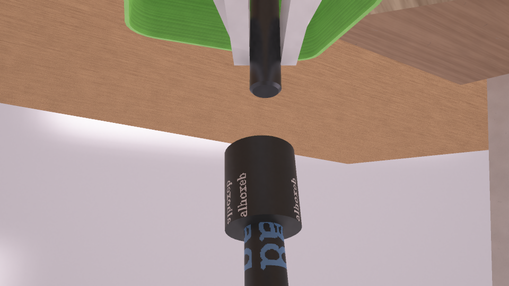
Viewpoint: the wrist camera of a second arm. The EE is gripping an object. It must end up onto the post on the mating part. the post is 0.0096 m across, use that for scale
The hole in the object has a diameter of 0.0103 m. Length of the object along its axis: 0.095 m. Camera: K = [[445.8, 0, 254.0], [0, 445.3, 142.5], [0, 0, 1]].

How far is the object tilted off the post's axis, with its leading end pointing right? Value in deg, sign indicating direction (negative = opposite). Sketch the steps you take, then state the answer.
Leading end at [259, 153]
30 mm back along its center line: [265, 259]
If it were straight, that would be at [259, 263]
The difference has a component of 5.3 px right
At about 4.03 px/mm, that's 5.3 / 4.03 = 1.3 mm
Its tail end leans asin(1.3 / 30) = 2° that way, so its leading end points left
Answer: -2

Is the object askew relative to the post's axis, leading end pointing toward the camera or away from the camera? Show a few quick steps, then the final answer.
If it were straight, the object would be seen about 68° from end-on
It's seen about 59° from end-on
Its tail end leans 68 - 59 = 9° toward the camera, so its leading end points away from the camera
Answer: Away
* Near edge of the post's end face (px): [265, 84]
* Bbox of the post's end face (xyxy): [252, 84, 278, 97]

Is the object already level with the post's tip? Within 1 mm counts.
No
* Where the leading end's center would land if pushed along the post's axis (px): [259, 90]
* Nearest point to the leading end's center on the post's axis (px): [266, 154]
